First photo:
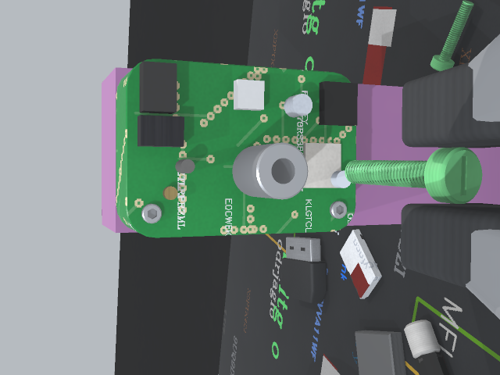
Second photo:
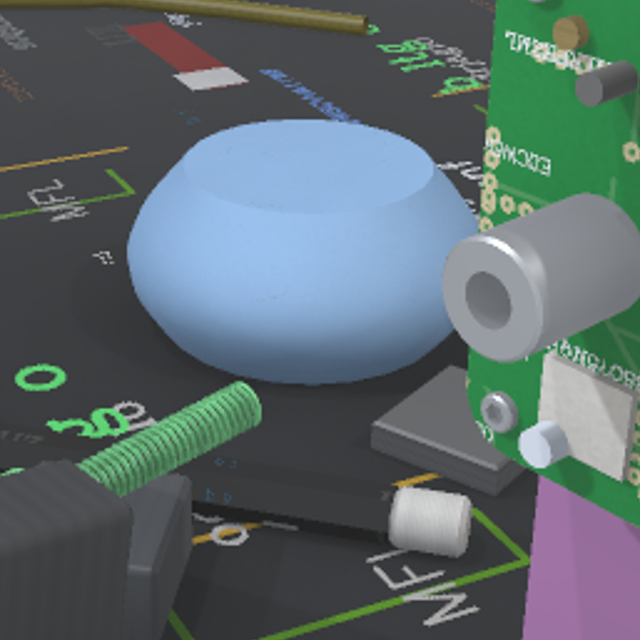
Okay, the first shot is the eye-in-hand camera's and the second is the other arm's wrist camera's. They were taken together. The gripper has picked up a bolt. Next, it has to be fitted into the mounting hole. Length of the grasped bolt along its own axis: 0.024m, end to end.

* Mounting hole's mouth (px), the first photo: (283, 171)
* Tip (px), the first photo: (353, 171)
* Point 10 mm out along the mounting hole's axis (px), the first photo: (304, 170)
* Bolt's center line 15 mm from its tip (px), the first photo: (416, 174)
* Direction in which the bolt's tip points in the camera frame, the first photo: [-0.45, -0.05, 0.89]
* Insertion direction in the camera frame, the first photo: [-0.36, -0.02, 0.93]
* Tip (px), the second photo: (247, 402)
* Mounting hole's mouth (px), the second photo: (488, 300)
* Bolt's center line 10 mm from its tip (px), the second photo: (148, 454)
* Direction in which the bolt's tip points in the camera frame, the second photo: [0.78, -0.37, 0.50]
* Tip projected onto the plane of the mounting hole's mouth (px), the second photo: (486, 299)
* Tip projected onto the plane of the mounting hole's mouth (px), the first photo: (283, 172)
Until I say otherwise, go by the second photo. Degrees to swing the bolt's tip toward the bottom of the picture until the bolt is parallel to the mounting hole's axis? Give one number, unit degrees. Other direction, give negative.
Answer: 4
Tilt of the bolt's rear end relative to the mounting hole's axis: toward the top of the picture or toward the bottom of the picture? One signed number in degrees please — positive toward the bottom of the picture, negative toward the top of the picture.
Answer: 4
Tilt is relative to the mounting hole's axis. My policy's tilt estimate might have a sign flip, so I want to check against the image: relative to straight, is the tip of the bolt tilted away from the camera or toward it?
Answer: The tip is tilted toward the camera.
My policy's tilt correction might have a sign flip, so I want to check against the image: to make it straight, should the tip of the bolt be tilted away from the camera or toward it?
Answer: The tip should be tilted away from the camera.
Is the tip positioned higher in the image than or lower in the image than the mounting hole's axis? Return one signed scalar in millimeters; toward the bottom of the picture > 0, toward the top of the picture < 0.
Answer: -0.2
